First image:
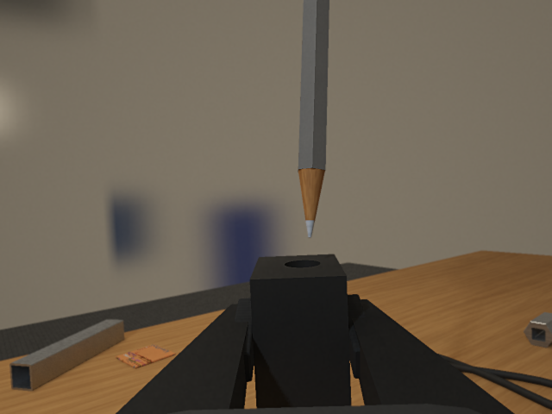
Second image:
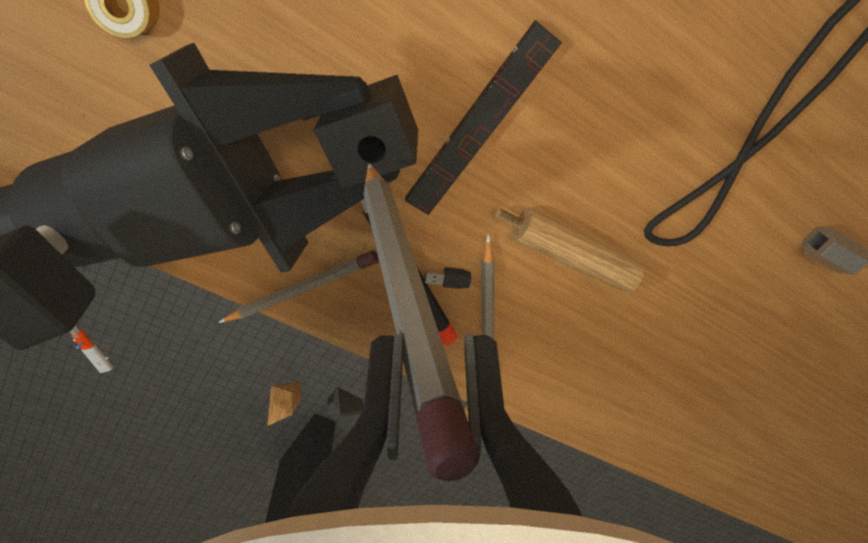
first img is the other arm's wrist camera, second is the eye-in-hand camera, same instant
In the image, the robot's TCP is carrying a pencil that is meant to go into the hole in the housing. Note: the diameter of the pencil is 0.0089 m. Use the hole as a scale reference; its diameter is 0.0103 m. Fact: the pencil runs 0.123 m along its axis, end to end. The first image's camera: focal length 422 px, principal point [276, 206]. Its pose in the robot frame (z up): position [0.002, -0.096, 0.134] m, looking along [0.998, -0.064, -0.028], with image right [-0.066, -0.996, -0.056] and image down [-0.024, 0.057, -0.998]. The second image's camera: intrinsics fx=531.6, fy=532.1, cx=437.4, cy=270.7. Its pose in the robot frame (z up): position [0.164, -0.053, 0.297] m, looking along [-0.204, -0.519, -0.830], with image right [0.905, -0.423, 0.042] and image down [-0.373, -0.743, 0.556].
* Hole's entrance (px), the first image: [302, 263]
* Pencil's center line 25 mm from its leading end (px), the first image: [312, 150]
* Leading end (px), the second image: [369, 165]
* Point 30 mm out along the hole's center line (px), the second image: [362, 187]
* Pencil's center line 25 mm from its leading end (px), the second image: [379, 198]
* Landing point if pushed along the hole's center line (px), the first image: [310, 264]
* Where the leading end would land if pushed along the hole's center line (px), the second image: [371, 156]
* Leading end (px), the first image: [309, 237]
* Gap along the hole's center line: 7.6 mm
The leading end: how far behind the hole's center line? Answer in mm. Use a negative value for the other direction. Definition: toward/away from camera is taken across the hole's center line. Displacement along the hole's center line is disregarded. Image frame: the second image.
2.5
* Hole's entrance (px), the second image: [371, 149]
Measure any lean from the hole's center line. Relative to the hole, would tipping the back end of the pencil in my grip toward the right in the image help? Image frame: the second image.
No
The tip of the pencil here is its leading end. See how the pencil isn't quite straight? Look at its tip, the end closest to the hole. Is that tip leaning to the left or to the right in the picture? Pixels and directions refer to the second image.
Left
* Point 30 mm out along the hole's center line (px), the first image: [297, 157]
